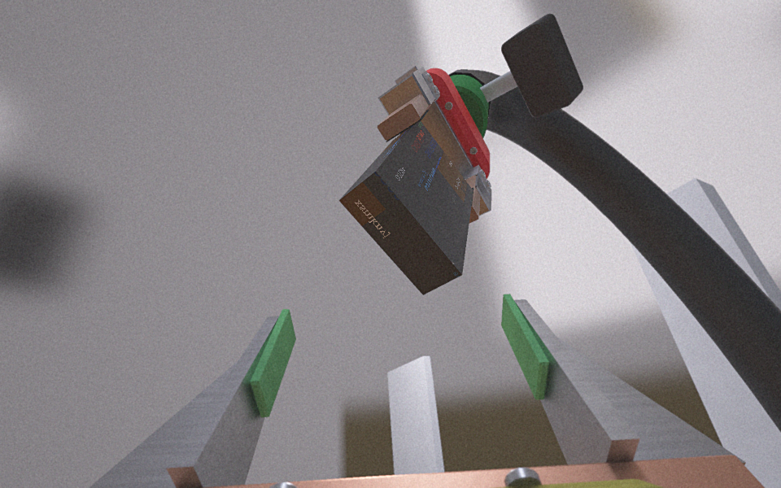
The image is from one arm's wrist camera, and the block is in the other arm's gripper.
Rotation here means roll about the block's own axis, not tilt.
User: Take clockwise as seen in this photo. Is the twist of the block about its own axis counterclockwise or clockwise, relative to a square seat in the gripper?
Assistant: counterclockwise

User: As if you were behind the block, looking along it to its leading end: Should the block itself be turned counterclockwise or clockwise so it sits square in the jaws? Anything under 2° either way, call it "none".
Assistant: counterclockwise
